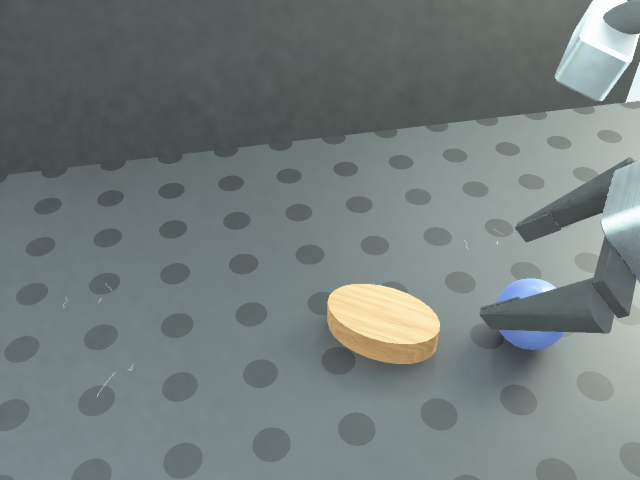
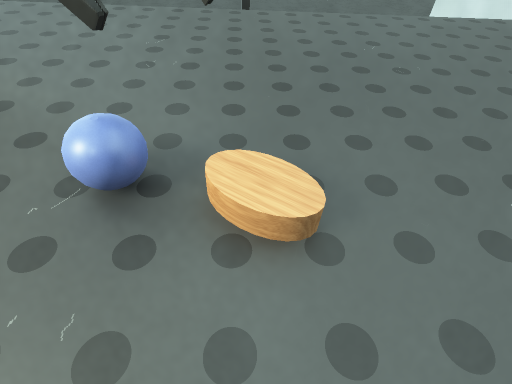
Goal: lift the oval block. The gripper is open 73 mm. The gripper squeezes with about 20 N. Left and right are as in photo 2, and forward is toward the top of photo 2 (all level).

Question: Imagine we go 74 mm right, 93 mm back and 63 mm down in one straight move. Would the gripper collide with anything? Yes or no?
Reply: No
